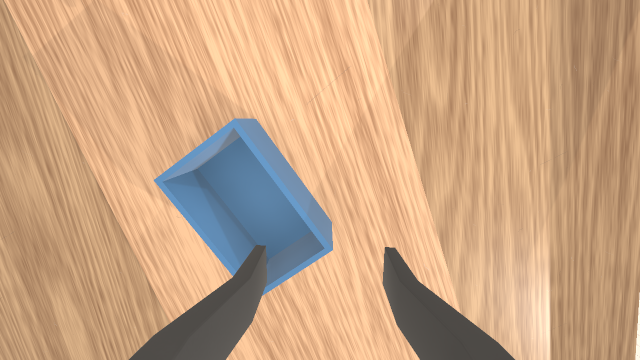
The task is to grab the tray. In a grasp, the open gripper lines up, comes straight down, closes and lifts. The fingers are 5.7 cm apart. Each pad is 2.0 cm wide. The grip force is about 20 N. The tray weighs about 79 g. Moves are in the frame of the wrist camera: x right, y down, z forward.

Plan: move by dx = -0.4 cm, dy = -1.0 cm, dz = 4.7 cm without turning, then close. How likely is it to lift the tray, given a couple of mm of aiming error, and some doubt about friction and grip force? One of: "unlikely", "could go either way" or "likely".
could go either way

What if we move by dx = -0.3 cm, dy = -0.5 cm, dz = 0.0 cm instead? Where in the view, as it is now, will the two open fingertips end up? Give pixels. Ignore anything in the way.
(260, 253) and (377, 255)

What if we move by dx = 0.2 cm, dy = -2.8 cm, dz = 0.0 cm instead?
(270, 207) and (387, 208)

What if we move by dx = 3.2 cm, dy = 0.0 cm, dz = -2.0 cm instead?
(333, 278) and (470, 280)

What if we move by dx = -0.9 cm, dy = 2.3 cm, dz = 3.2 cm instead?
(261, 287) and (356, 289)

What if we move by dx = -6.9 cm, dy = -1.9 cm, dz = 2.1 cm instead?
(149, 220) and (250, 221)

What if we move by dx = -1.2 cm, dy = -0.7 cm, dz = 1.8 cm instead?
(251, 241) and (355, 243)

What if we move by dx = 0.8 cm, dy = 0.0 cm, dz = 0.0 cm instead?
(283, 264) and (401, 266)

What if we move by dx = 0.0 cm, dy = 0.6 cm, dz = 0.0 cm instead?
(266, 275) and (383, 277)
